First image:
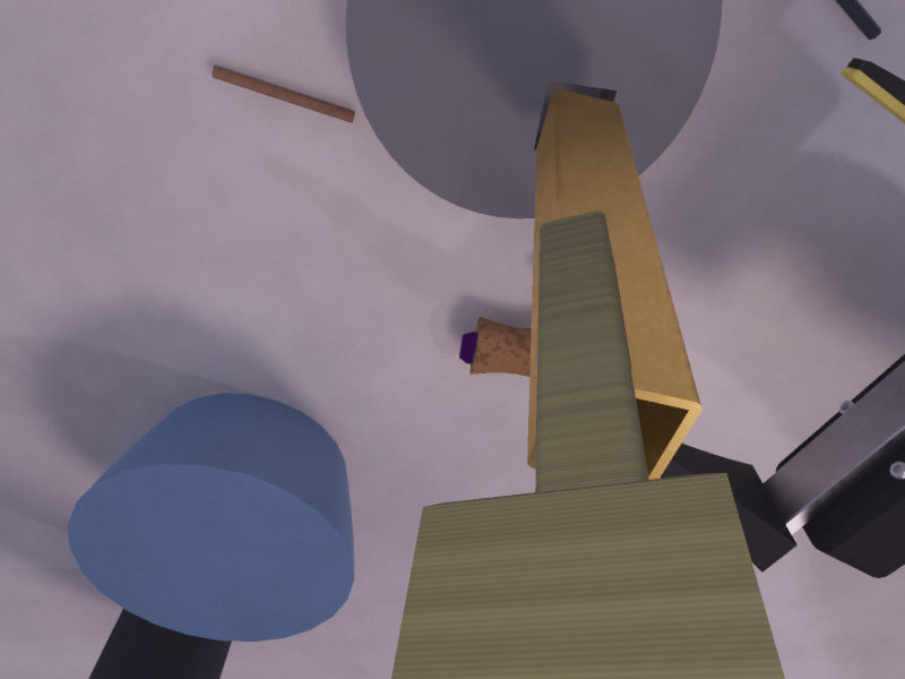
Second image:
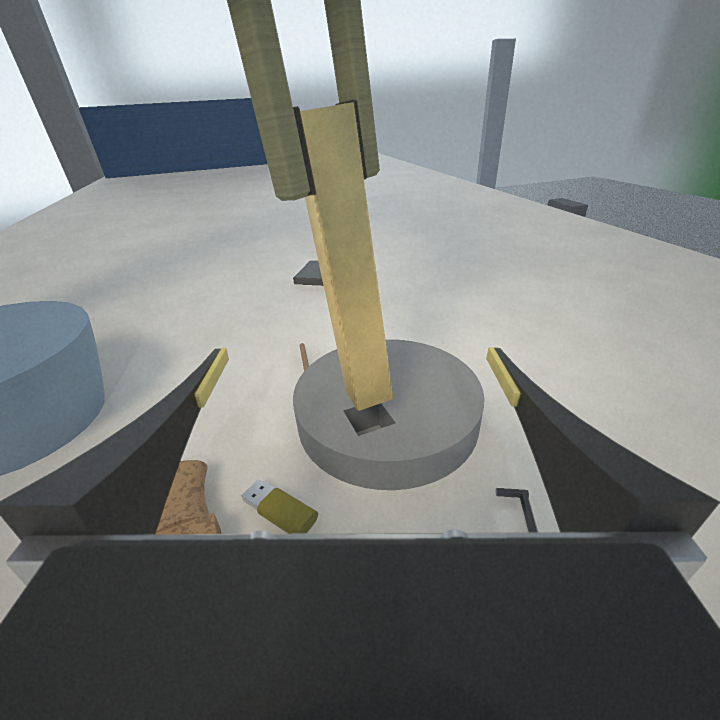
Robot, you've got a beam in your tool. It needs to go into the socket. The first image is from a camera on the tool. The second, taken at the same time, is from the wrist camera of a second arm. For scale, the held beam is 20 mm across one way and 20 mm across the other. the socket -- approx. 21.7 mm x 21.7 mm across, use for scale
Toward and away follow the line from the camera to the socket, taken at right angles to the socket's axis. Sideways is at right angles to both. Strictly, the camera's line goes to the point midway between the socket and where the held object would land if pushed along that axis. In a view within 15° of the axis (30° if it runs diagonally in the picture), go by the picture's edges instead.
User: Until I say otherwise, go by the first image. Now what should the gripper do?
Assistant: Swing the beam's tail end 6 deg right, pivoting on its tip. Turn it 3 deg counterclockwise, as seen from its tail end. Move the beam 0.2 cm away from the camera. Then push it straight in.

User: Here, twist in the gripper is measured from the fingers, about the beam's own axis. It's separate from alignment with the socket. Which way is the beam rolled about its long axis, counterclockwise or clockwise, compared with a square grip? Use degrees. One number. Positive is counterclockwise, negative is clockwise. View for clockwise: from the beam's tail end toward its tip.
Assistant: -29
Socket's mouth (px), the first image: (574, 121)
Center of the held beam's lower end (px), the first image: (576, 129)
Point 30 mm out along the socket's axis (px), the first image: (588, 151)
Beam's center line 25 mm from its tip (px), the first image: (580, 162)
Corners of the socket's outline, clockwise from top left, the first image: (548, 80), (616, 90), (598, 159), (533, 149)
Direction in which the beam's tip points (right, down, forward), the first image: [0.11, -0.62, 0.78]
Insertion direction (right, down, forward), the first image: [0.02, -0.57, 0.82]
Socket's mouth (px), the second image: (368, 416)
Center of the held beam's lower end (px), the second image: (369, 394)
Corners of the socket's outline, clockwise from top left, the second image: (343, 410), (378, 399), (396, 423), (358, 436)
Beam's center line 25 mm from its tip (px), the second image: (361, 353)
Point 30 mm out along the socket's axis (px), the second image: (366, 371)
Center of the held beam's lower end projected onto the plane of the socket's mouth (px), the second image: (370, 414)
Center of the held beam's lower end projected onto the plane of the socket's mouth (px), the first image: (570, 116)
